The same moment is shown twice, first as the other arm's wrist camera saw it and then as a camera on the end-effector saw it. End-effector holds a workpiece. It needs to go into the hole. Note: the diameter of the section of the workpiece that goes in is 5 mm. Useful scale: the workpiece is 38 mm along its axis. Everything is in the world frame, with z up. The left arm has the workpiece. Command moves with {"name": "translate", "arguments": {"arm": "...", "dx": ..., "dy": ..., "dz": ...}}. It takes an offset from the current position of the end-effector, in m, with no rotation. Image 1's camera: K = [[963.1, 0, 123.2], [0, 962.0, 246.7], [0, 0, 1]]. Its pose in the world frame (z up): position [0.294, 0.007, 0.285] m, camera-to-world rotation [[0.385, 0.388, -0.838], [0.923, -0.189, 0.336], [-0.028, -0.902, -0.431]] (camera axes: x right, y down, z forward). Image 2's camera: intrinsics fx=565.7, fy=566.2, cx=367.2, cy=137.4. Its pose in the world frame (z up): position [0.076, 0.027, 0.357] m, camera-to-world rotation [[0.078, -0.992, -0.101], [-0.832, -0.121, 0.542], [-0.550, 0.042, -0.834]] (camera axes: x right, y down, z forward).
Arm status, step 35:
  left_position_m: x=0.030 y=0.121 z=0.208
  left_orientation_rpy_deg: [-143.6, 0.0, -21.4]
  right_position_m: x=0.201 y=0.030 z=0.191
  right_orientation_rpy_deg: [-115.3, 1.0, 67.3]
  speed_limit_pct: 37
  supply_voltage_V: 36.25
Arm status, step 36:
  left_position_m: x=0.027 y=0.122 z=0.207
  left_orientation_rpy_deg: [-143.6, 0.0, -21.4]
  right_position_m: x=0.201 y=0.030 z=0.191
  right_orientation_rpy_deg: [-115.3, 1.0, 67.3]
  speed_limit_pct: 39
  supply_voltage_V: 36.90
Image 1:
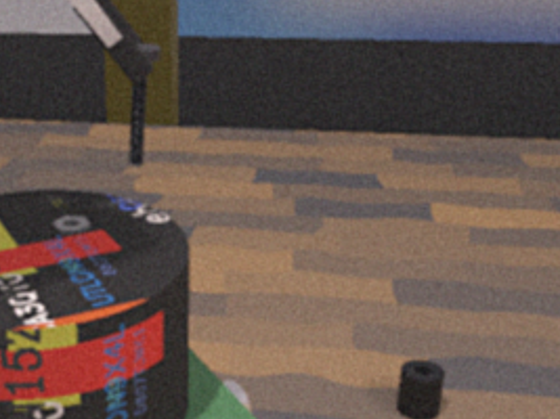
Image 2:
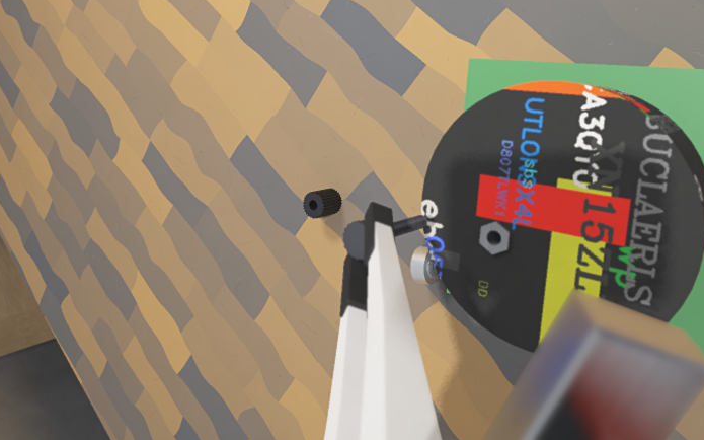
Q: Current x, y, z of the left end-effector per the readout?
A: x=0.027 y=0.122 z=0.207

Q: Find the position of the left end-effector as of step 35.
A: x=0.030 y=0.121 z=0.208

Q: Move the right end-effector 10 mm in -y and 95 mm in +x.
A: {"name": "translate", "arguments": {"arm": "right", "dx": 0.095, "dy": -0.010, "dz": 0.000}}
